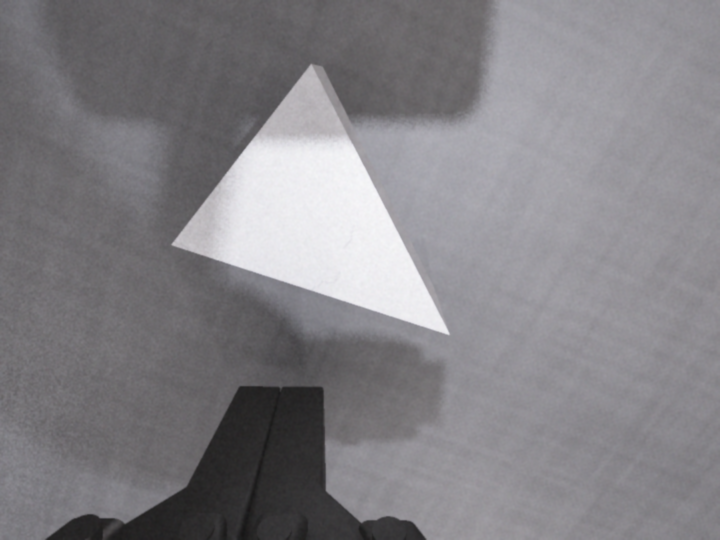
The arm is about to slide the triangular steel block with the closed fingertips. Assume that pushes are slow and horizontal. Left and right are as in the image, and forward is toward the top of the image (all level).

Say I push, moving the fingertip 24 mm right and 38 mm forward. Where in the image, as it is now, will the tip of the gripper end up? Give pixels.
(401, 258)

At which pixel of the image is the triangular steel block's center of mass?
(319, 207)

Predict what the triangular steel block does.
It slides, and turns counterclockwise by about 40° (seen from above).

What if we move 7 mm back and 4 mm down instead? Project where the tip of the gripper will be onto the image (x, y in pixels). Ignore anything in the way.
(288, 444)

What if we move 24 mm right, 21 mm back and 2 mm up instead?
(395, 512)

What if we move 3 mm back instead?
(284, 440)
